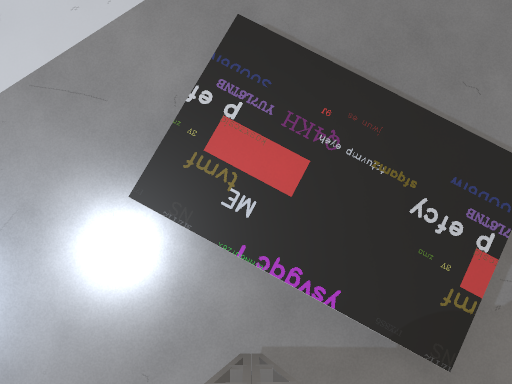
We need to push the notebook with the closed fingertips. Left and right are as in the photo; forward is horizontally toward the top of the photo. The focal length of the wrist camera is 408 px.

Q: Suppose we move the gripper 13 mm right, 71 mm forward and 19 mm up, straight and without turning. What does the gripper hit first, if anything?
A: Nothing

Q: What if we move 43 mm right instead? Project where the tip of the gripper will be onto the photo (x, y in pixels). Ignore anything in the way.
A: (365, 360)
